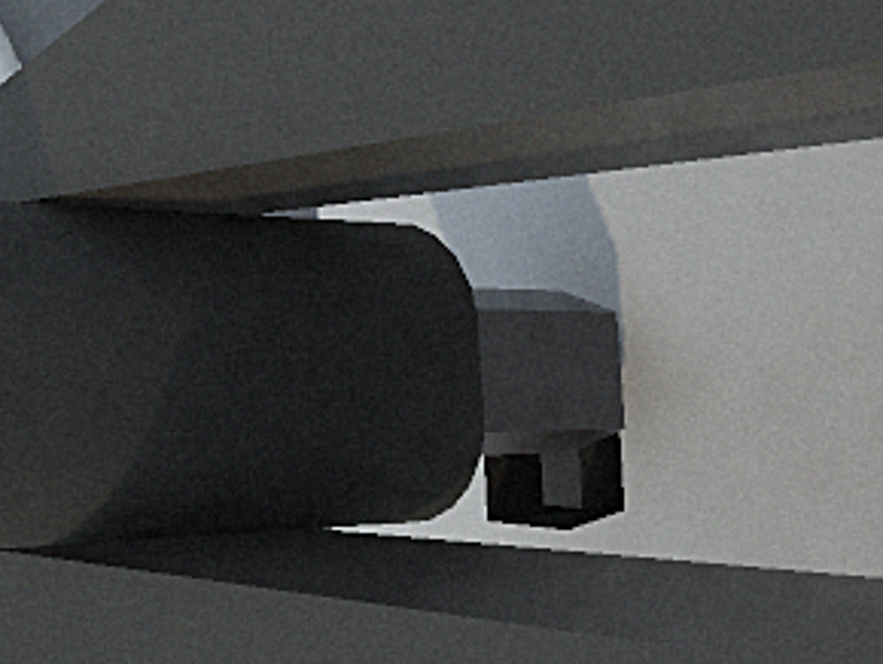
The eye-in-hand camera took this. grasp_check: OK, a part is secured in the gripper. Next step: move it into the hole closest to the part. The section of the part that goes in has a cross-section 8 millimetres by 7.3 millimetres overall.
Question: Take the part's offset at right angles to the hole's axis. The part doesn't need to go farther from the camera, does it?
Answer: Yes, it does.
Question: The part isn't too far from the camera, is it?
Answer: No, it isn't.
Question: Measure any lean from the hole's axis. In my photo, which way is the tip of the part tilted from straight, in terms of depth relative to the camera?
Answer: Toward the camera
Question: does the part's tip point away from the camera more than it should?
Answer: no
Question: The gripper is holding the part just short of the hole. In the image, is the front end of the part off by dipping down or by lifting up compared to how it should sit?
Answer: down
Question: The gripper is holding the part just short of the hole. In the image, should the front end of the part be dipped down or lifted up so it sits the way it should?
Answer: up
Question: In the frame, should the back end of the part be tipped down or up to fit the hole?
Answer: down
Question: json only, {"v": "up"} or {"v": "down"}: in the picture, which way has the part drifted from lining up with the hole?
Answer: {"v": "up"}
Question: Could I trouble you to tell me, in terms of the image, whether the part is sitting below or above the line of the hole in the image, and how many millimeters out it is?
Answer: Above, 3.7 mm
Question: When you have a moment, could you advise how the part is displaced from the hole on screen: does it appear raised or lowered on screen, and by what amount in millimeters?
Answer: Raised, 3.7 mm
